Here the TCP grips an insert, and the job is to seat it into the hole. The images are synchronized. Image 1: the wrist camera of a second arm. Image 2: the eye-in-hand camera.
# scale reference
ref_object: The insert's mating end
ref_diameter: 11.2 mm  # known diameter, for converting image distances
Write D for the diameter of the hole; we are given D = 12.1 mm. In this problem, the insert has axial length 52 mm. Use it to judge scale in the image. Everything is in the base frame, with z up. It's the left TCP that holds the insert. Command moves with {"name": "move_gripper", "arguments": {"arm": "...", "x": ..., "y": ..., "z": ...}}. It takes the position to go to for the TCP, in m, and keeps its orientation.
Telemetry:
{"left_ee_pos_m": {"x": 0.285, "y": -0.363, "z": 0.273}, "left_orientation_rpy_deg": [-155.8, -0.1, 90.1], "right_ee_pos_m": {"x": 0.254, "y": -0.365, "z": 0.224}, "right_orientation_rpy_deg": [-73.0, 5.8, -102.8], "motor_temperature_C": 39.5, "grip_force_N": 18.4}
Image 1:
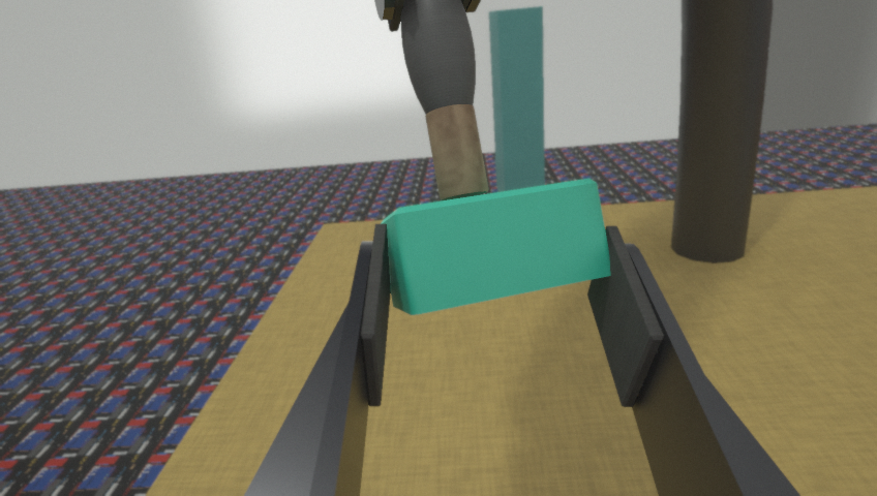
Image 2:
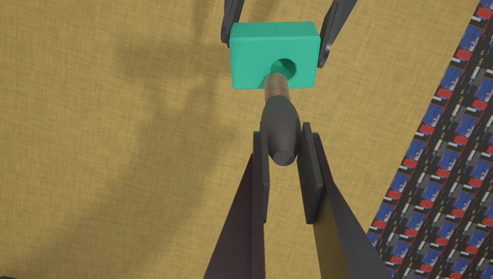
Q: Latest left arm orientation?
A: [-155.8, -0.1, 90.1]
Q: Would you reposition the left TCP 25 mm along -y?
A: {"name": "move_gripper", "arguments": {"arm": "left", "x": 0.285, "y": -0.388, "z": 0.273}}
